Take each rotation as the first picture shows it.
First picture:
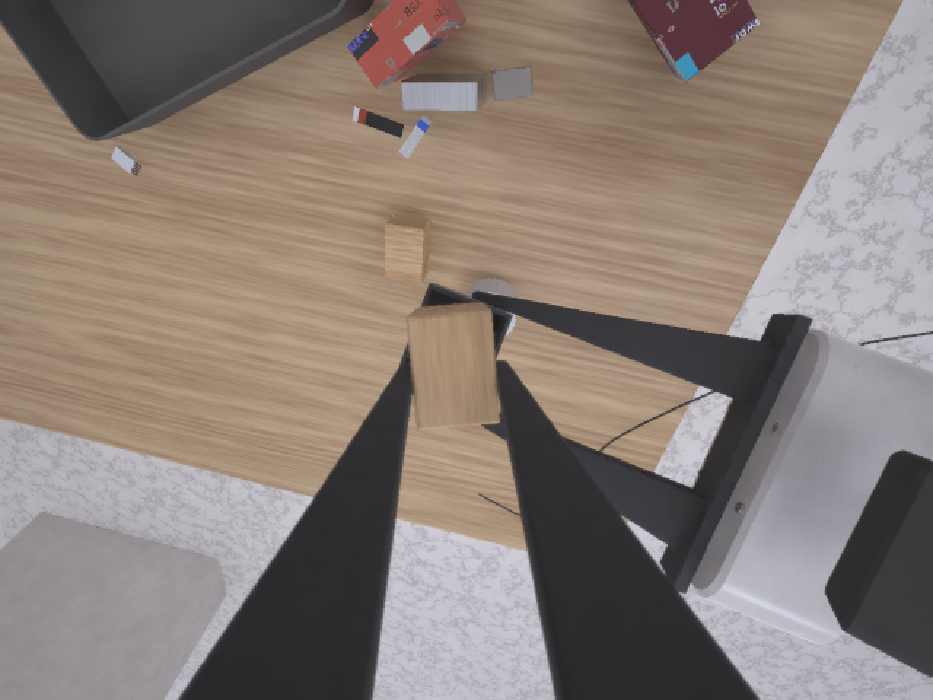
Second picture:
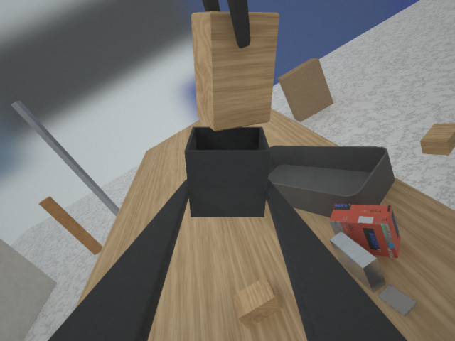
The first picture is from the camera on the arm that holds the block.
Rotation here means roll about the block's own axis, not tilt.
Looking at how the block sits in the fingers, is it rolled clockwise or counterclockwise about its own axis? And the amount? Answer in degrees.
3 degrees counterclockwise

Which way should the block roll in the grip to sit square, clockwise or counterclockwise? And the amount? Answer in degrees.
3 degrees clockwise
